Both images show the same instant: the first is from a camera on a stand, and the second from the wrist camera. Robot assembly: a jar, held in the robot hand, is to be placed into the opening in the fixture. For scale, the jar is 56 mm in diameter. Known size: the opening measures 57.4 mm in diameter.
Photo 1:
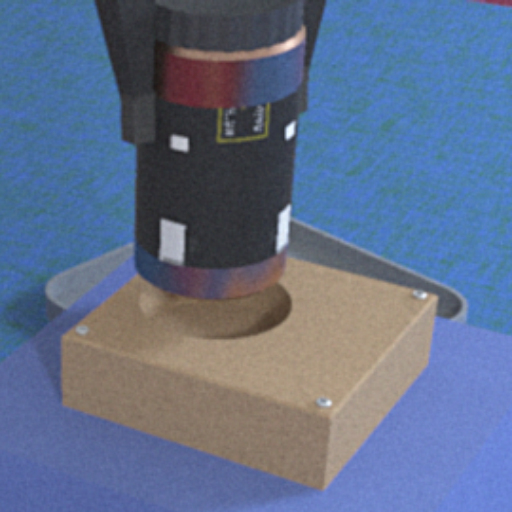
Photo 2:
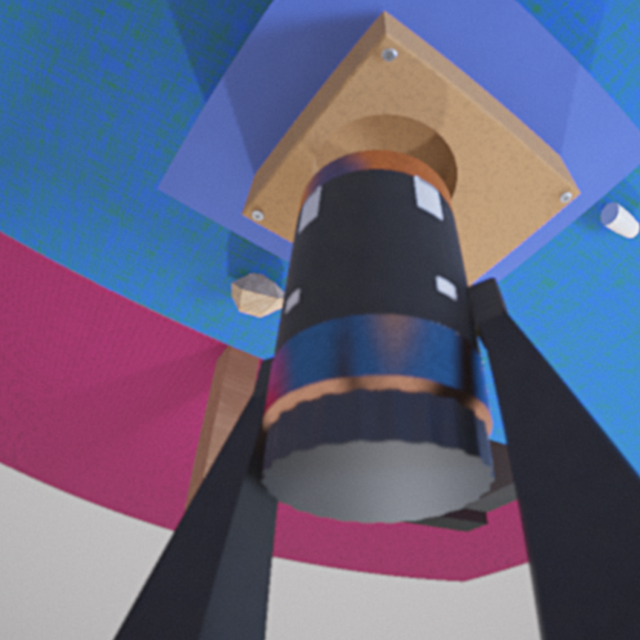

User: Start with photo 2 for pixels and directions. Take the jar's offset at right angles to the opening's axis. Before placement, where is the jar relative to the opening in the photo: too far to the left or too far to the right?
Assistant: It's too far to the left.
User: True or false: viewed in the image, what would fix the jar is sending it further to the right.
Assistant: True
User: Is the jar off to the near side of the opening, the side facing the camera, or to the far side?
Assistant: far
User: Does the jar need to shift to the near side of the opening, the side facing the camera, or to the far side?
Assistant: near
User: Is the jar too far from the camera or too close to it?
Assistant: Too far from the camera, by 3 mm.
